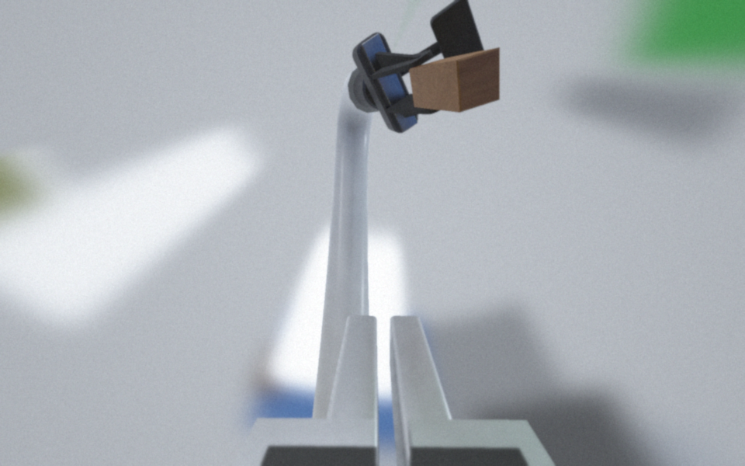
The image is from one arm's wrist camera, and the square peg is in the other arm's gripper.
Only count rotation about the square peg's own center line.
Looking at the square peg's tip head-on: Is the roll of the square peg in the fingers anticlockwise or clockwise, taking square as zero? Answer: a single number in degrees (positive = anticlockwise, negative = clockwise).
-16
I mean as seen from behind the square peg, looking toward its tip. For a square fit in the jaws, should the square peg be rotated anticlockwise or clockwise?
Clockwise
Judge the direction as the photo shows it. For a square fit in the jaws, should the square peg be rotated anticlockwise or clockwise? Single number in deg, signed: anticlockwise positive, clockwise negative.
16
